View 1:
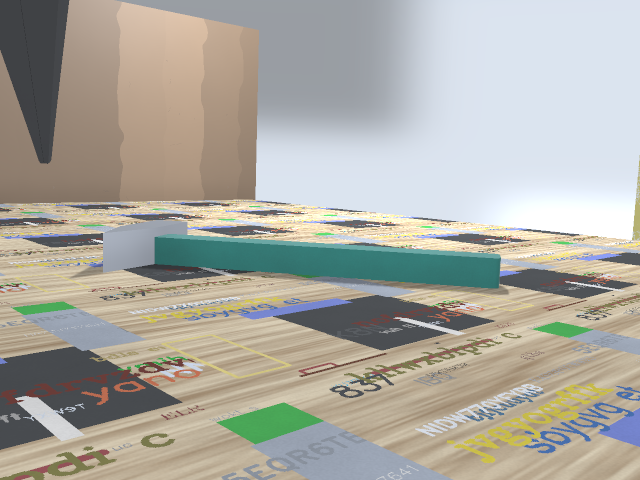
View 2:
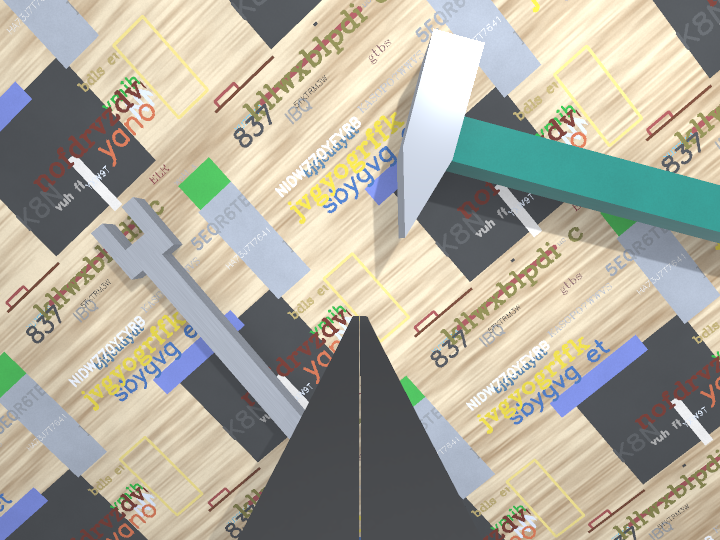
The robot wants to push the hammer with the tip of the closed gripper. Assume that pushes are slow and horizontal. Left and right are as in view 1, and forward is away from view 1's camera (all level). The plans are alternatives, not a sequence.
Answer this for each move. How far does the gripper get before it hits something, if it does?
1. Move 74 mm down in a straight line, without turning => About 68 mm
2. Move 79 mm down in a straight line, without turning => About 68 mm
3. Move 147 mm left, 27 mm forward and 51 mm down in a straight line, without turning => All the way
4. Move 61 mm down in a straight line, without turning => All the way
